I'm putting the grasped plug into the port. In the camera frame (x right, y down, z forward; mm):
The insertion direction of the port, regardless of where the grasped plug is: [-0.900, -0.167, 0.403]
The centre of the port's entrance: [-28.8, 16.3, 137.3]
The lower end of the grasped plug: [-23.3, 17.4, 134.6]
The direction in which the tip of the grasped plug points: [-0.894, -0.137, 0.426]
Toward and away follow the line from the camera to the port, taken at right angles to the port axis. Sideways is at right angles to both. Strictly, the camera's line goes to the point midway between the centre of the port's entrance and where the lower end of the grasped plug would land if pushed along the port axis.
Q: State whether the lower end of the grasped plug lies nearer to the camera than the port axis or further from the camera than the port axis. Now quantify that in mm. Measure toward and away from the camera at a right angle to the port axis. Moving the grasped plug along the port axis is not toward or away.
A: 0 mm
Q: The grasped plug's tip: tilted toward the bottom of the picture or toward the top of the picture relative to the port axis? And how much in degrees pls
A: down, 1 degree
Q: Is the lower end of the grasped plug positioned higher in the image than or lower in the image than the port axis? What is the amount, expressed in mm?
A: 0 mm
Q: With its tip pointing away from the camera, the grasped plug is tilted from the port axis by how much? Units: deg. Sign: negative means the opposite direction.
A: 2
